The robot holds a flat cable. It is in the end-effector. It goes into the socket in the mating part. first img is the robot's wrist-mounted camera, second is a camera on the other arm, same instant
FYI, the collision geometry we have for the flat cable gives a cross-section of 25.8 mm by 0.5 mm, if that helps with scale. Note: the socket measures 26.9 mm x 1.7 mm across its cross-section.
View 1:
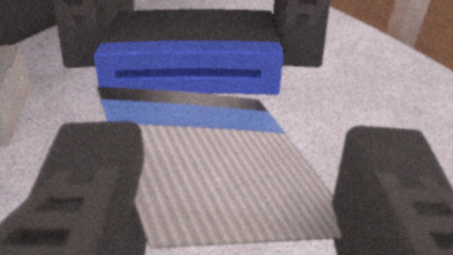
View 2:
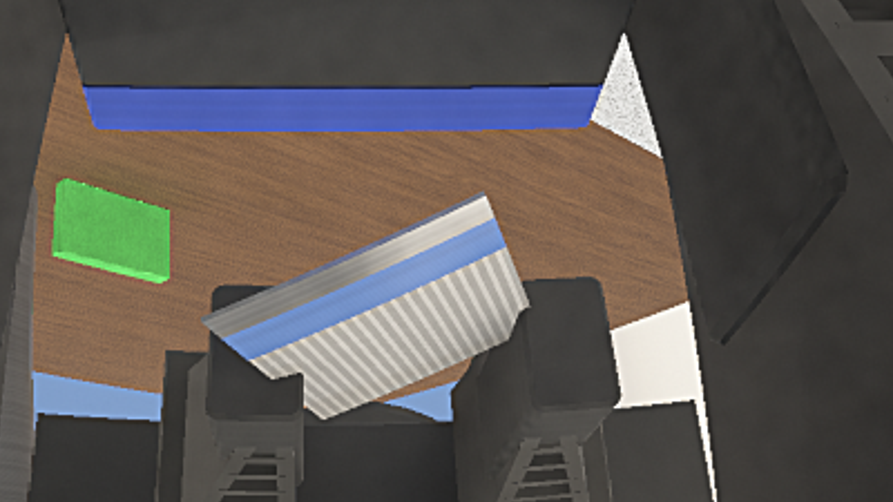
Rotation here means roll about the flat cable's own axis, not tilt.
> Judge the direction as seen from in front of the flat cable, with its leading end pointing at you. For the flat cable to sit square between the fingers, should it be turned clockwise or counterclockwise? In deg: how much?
Clockwise, 16.6 deg
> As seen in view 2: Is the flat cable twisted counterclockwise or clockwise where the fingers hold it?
Counterclockwise
